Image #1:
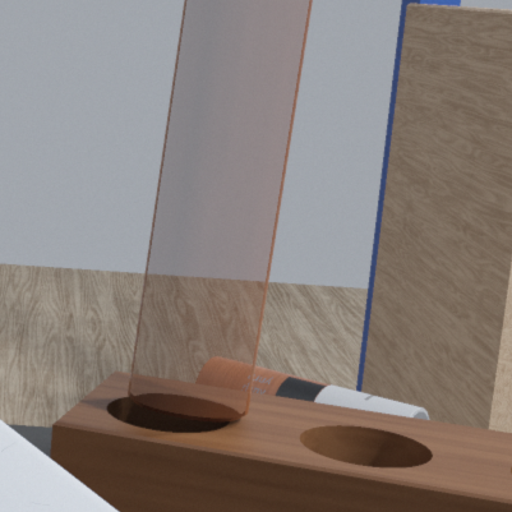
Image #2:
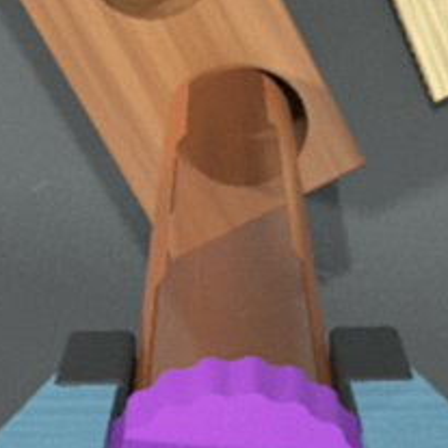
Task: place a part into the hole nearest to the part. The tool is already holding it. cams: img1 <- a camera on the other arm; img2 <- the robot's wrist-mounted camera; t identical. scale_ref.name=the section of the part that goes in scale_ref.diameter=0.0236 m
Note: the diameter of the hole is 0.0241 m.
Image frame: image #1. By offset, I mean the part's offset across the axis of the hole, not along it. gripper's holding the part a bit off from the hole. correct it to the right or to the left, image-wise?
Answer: to the left
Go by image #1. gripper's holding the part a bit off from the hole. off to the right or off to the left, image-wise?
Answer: to the right
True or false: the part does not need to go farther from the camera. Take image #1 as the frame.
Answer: True
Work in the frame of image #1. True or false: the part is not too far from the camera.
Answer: False
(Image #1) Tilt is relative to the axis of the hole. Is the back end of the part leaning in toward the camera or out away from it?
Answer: away
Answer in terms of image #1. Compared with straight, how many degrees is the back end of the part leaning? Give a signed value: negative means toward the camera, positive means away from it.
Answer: +4.5°
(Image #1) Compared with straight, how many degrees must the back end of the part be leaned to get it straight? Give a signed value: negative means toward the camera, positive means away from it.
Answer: -4.5°
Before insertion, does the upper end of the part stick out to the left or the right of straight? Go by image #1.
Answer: right
